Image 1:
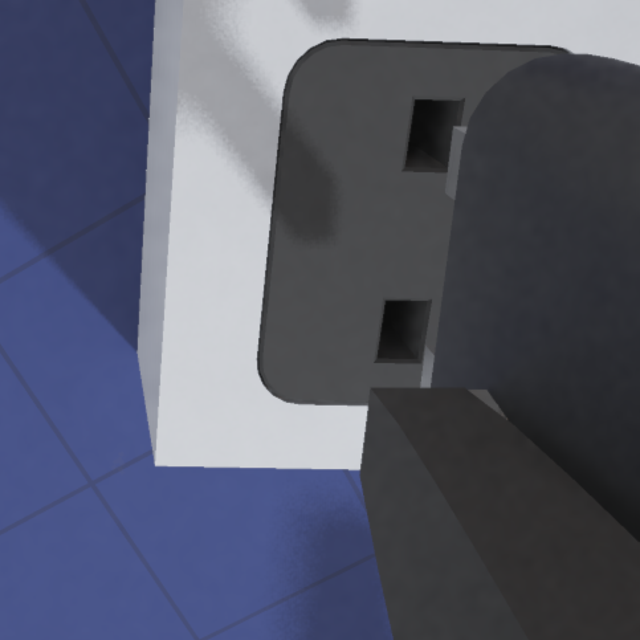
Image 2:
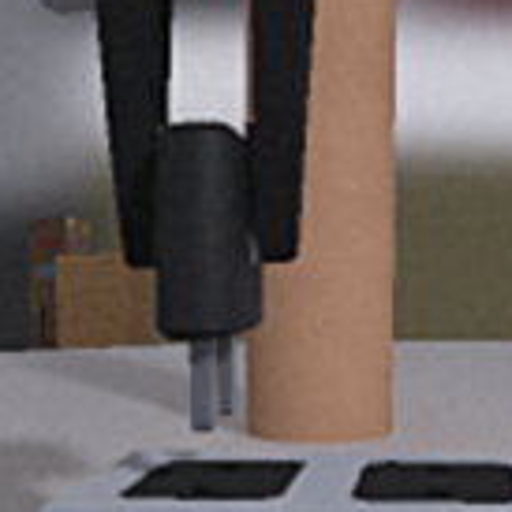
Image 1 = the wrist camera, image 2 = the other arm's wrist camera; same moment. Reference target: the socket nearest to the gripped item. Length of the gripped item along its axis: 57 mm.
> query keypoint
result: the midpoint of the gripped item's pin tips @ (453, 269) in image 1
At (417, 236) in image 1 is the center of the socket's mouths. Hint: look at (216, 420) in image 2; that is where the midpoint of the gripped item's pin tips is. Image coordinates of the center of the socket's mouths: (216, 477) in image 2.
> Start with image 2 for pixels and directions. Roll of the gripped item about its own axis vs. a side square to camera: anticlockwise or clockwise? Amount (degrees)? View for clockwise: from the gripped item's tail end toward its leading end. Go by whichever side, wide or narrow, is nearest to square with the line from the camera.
clockwise, 11 degrees

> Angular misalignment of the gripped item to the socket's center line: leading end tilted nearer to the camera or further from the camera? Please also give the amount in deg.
0 degrees

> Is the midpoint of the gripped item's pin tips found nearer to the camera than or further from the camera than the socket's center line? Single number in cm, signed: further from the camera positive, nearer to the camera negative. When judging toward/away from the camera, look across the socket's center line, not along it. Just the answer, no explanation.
-0.02

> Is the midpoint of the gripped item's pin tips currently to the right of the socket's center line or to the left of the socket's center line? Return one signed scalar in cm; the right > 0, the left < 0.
0.02

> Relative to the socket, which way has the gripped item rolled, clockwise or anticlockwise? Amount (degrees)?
anticlockwise, 2 degrees

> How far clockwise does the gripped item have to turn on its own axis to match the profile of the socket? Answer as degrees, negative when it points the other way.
2
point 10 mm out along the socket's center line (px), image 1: (445, 262)
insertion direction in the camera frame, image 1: [-0.03, -0.41, 0.91]
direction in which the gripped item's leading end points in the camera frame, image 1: [-0.03, -0.41, 0.91]
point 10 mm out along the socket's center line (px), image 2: (215, 429)
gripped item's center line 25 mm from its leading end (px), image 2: (213, 297)
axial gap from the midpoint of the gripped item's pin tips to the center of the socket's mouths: 1.18 cm
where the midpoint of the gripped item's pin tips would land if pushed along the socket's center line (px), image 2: (217, 477)
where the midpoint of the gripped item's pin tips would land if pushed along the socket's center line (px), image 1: (419, 238)
